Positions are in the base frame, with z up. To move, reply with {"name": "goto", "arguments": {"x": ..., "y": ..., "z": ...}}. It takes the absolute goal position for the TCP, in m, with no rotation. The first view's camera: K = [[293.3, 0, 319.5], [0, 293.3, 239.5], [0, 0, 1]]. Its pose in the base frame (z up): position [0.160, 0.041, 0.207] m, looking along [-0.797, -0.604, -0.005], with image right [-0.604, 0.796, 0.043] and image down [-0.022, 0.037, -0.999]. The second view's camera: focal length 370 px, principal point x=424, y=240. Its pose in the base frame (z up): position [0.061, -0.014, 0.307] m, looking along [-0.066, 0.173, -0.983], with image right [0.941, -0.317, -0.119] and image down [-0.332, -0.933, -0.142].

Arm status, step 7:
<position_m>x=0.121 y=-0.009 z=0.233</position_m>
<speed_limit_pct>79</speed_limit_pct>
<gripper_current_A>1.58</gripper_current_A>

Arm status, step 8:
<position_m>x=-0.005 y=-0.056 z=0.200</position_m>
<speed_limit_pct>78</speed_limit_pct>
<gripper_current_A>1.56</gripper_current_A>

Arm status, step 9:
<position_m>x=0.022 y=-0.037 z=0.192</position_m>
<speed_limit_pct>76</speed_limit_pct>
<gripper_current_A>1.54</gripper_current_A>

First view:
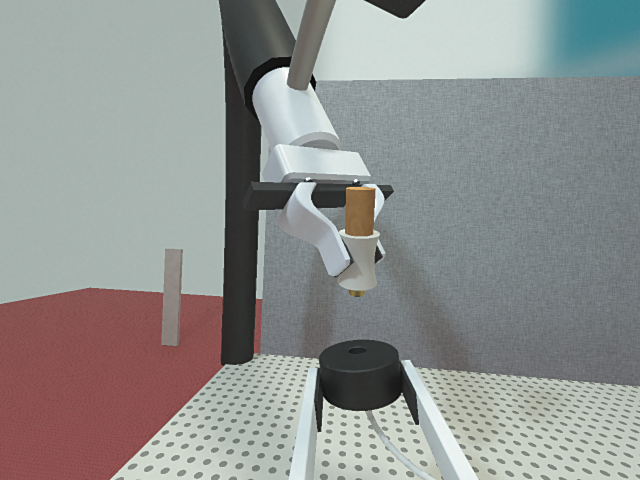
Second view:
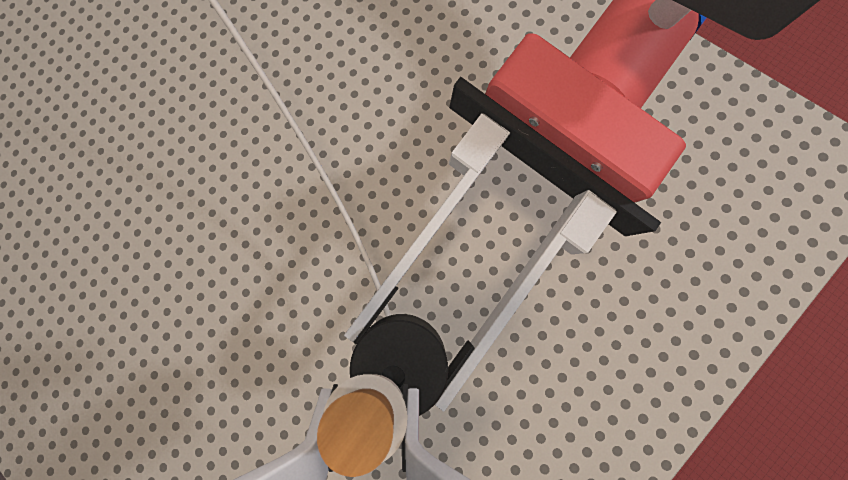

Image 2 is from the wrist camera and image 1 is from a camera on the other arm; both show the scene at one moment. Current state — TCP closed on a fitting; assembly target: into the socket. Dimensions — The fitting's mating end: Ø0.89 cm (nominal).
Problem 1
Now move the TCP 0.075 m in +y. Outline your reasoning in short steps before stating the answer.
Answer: Now at x=0.022 y=-0.037 z=0.192
Move by x=0.000 y=0.075 z=0.000
x: 0.022 + 0.000 = 0.022
y: -0.037 + 0.075 = 0.038
z: 0.192 + 0.000 = 0.192
Answer: {"name": "goto", "arguments": {"x": 0.022, "y": 0.038, "z": 0.192}}
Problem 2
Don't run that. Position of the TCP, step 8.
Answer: x=-0.005 y=-0.056 z=0.200
